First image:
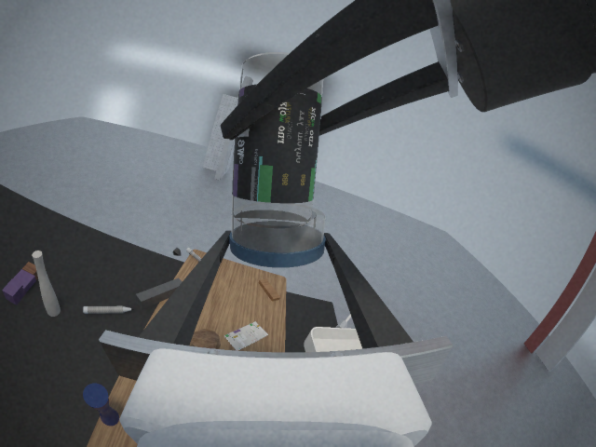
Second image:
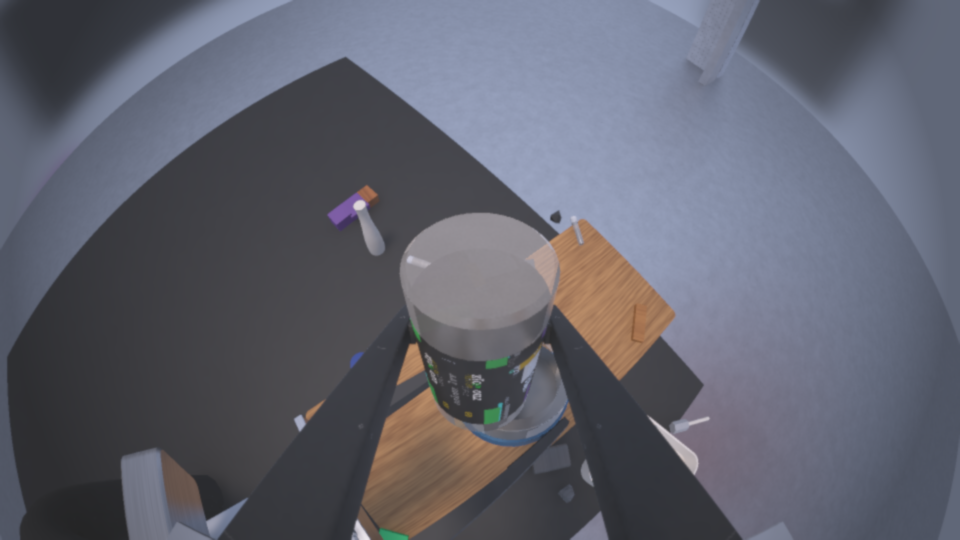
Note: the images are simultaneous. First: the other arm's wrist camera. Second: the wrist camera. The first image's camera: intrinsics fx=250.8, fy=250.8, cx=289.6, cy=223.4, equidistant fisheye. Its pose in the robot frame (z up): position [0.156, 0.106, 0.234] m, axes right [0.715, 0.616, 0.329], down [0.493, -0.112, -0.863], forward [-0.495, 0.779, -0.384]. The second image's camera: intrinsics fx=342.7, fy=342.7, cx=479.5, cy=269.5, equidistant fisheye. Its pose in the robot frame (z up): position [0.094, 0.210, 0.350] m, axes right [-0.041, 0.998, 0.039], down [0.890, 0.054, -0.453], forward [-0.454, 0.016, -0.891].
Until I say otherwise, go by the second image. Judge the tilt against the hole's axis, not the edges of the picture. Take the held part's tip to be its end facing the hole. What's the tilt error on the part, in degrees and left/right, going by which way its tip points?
2° left

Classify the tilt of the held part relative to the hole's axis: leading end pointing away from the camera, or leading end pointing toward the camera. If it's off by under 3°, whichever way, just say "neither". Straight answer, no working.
neither

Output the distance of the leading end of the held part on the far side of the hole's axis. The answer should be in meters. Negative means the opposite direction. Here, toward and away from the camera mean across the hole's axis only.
-0.0088
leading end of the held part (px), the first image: [271, 217]
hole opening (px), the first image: [278, 212]
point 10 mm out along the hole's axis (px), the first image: [279, 197]
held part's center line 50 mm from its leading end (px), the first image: [277, 133]
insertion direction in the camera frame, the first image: [-0.05, 0.96, 0.29]
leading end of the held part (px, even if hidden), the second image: [479, 388]
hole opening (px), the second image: [512, 373]
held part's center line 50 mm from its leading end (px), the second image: [479, 335]
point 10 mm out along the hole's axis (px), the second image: [513, 365]
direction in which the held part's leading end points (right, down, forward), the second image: [0.00, 0.69, 0.72]
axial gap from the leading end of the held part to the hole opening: 0.0010 m
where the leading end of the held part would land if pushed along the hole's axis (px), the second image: [480, 389]
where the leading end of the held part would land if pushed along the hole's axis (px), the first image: [271, 219]
